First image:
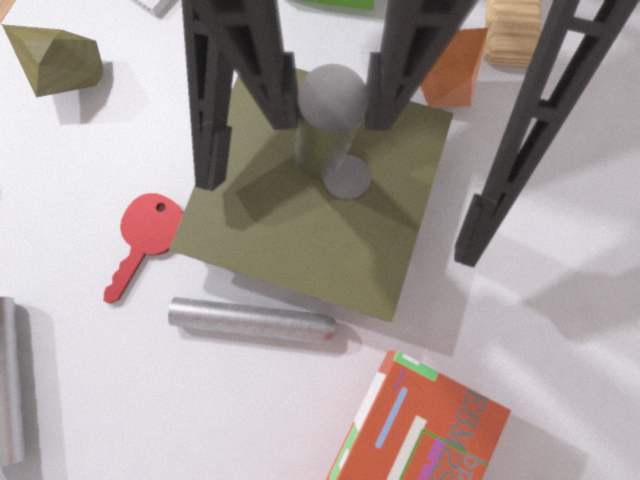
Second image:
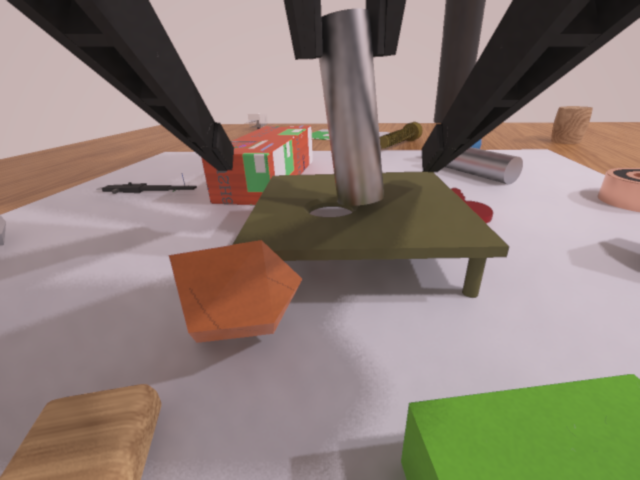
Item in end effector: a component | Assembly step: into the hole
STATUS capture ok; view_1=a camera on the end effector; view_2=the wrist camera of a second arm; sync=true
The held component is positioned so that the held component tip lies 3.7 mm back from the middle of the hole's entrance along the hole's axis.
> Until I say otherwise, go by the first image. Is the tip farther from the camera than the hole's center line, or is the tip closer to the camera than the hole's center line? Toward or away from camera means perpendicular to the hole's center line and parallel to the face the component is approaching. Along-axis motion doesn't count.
Farther
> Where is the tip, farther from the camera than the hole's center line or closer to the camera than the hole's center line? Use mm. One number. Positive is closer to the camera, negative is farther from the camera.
-6
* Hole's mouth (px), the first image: (347, 174)
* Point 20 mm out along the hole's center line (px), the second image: (329, 154)
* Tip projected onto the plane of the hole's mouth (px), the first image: (319, 158)
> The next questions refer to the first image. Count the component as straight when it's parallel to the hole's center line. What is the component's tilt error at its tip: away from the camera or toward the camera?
The tip is off by 8° away from the camera.
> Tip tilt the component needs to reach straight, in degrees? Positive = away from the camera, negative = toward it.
-8°
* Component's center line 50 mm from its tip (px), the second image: (344, 46)
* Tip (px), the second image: (360, 198)
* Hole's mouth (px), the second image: (330, 206)
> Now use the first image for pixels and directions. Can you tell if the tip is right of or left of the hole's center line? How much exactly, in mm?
Left, 10 mm
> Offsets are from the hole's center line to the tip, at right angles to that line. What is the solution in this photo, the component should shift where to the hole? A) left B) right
B
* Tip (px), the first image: (319, 154)
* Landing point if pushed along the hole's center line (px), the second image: (360, 208)
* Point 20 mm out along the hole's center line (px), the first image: (349, 153)
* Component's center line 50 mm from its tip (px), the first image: (330, 108)
